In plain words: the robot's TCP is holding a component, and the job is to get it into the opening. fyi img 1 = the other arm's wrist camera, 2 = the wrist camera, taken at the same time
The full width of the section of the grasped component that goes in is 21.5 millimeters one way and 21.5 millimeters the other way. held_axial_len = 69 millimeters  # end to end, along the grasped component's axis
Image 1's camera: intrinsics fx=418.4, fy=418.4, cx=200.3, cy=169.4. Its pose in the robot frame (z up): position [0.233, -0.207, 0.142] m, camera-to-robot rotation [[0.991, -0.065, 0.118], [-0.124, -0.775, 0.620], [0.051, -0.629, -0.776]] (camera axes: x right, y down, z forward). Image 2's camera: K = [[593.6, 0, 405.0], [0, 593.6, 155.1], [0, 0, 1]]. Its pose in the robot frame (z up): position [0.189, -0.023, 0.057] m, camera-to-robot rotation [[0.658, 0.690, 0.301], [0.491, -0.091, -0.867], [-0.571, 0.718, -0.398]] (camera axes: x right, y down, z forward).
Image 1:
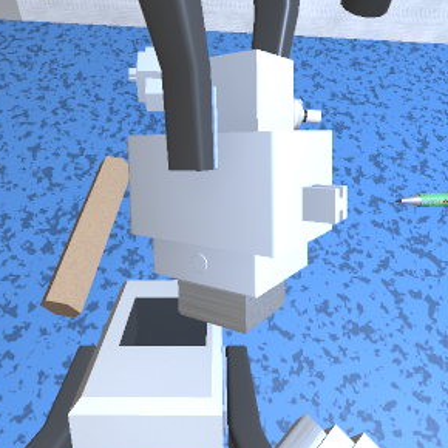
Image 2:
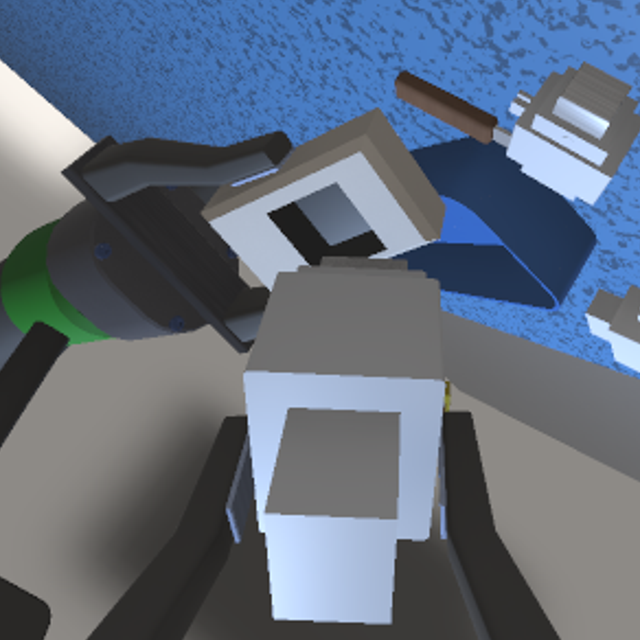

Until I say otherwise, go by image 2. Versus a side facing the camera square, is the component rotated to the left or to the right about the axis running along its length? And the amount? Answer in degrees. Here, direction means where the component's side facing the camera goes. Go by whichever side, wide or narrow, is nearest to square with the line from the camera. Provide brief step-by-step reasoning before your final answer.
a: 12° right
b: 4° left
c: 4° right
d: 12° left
Across its tip, its midline runs from x=325, y=287 to x=403, y=291
Square to the camera, that would run from x=325, y=285 to x=403, y=293
So it's rolled about 4° to the left
Answer: b

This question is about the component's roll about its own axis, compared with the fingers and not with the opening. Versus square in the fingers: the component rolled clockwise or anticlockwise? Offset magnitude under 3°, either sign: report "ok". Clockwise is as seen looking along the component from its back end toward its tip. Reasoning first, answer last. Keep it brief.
Across its tip, its midline runs from x=325, y=287 to x=403, y=291
Square in the fingers, that would run from x=325, y=290 to x=403, y=288
So it's rolled about 6° clockwise
Answer: Clockwise

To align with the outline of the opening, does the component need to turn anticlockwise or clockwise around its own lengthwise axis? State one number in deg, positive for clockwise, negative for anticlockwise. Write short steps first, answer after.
Across its tip, its midline runs from x=325, y=287 to x=403, y=291
Matched to the opening, that would run from x=332, y=305 to x=397, y=273
So it's rolled about 34° clockwise
Answer: -34

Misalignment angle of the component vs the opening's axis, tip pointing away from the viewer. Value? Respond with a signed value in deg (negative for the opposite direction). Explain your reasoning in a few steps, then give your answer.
Tip at x=364, y=289
50 mm back along its center line: x=344, y=464
If it were straight, that would be at x=304, y=477
The difference has a component of 20.6 px toward the viewer
At about 2.82 px/mm, that's 20.6 / 2.82 = 7.3 mm
Its back end leans asin(7.3 / 50) = 8° that way, so its tip points away from the viewer
Answer: 8

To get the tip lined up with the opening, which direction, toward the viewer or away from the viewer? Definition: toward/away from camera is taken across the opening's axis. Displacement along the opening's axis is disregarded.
Toward

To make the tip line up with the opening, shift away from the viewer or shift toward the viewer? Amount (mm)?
Toward, 11.9 mm

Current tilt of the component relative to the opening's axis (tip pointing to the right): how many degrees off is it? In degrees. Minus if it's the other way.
-7

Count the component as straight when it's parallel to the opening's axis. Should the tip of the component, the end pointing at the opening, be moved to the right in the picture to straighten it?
Yes

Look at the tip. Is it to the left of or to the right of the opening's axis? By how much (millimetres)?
Right, 14.4 mm

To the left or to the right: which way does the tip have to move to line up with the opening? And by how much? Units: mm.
Left, 14.4 mm
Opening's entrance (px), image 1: x=167, y=319
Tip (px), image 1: x=232, y=310
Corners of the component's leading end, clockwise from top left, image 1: x=181, y=314, x=222, y=291, x=282, y=306, x=245, y=334
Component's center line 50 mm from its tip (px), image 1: x=229, y=132
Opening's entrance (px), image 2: x=326, y=231
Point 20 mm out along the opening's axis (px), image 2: x=301, y=288
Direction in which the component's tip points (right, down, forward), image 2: [0.01, -0.45, 0.89]
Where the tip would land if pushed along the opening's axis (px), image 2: x=367, y=282
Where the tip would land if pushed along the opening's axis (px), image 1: x=232, y=319

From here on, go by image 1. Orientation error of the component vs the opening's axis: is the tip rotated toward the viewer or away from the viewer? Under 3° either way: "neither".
Toward

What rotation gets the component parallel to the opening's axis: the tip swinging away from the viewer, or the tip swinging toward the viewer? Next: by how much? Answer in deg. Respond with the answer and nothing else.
Away, 11°
